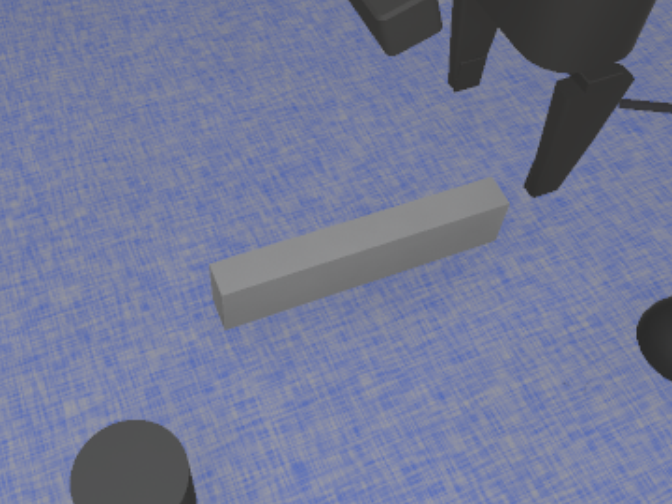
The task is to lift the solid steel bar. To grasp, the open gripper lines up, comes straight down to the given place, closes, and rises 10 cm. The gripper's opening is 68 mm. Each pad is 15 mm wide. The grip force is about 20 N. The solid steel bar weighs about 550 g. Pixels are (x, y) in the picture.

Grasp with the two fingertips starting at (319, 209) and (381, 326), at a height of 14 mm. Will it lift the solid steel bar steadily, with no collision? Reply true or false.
true
